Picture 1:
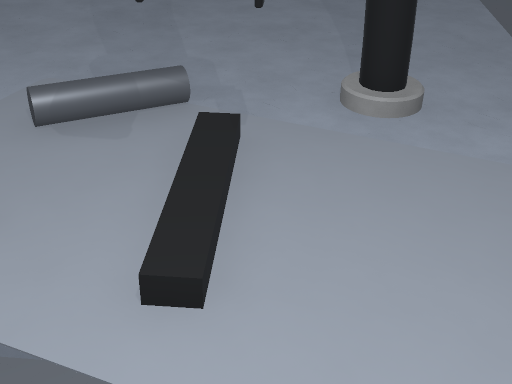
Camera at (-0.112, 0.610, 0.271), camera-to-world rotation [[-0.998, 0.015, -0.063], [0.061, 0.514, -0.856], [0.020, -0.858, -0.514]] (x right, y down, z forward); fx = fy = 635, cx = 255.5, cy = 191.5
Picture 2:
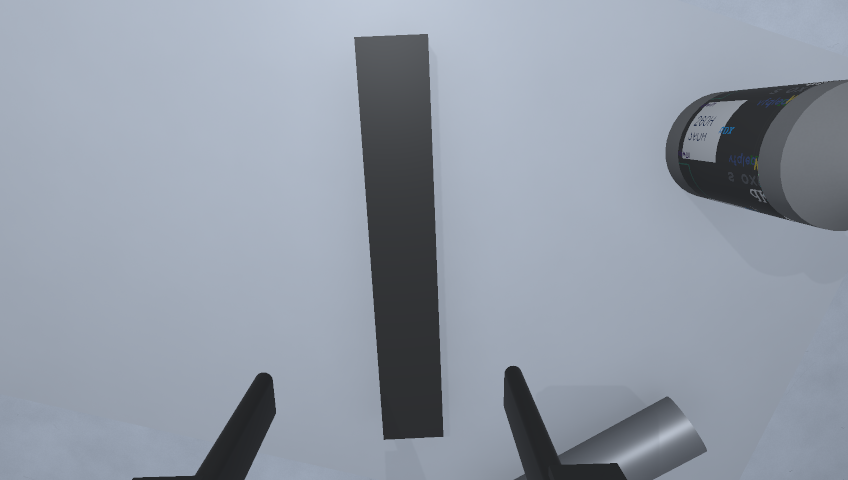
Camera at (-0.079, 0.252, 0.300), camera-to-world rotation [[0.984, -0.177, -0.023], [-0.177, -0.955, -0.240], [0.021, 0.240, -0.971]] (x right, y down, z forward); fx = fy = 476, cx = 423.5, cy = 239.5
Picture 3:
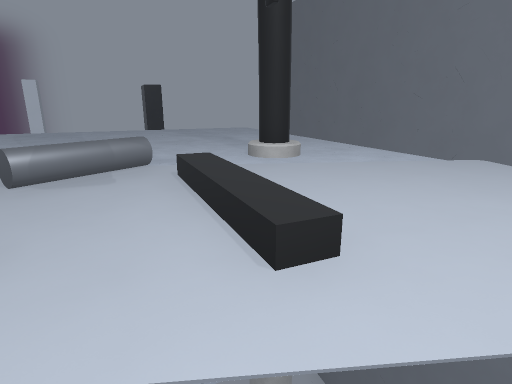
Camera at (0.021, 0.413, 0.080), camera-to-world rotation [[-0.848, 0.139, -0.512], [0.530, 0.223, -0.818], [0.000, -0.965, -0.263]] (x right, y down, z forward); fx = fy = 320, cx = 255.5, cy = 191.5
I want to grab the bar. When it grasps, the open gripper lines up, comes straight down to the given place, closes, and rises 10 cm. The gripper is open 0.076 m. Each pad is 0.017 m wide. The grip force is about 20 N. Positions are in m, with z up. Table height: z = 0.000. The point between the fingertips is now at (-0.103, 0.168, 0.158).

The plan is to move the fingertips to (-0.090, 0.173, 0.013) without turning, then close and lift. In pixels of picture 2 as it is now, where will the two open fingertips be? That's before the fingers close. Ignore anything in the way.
(358, 254) and (480, 252)

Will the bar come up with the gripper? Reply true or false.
true

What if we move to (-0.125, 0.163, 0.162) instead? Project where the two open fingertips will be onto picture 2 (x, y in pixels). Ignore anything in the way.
(210, 425) and (441, 418)

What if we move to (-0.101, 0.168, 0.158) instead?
(279, 393) and (507, 387)
